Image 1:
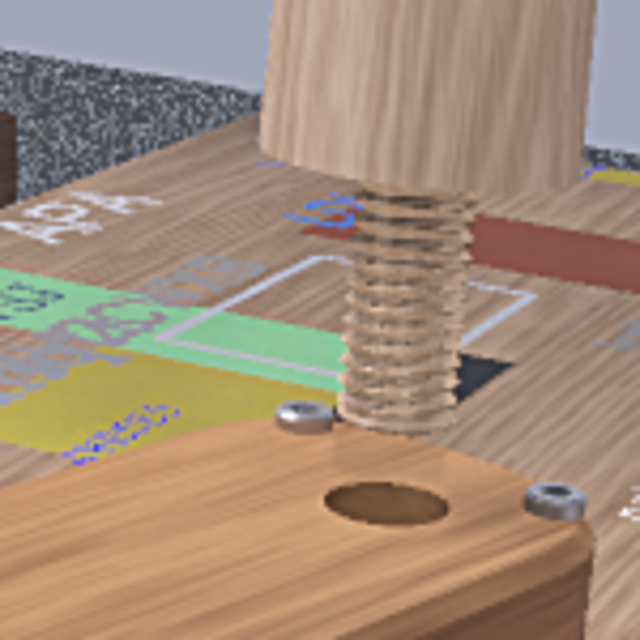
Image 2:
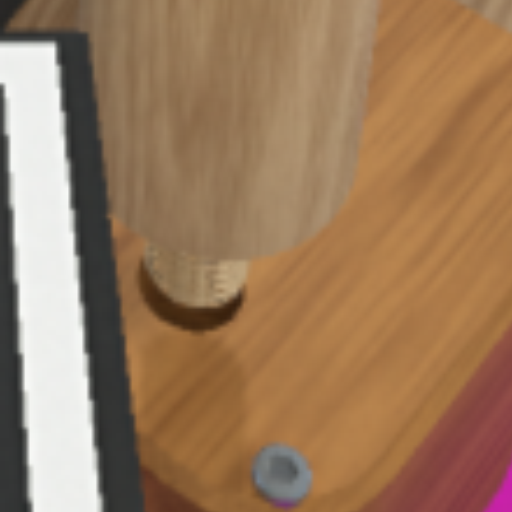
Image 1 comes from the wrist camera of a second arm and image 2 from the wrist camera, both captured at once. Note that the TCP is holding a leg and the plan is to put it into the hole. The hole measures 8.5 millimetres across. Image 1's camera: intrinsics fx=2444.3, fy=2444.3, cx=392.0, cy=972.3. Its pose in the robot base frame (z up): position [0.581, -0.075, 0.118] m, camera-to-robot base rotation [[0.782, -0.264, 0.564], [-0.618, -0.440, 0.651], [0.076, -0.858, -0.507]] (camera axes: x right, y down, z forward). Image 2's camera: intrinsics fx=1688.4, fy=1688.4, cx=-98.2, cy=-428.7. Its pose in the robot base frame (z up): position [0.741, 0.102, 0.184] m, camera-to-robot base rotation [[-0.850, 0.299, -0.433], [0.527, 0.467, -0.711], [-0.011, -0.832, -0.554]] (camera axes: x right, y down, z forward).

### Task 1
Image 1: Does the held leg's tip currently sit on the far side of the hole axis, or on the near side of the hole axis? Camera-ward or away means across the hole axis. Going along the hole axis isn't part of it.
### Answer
Far side
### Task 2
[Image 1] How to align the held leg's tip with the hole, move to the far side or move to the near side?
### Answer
Near side
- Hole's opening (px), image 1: (386, 504)
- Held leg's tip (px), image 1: (394, 419)
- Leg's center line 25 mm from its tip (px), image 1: (434, 17)
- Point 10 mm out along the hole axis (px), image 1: (398, 355)
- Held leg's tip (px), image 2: (196, 262)
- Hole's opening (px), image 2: (191, 282)
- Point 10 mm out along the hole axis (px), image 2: (202, 204)
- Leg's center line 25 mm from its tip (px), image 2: (219, 54)
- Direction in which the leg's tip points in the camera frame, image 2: [0.04, 0.81, 0.59]
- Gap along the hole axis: 0.52 cm
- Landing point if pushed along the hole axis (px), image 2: (190, 303)
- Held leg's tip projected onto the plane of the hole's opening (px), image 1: (388, 494)
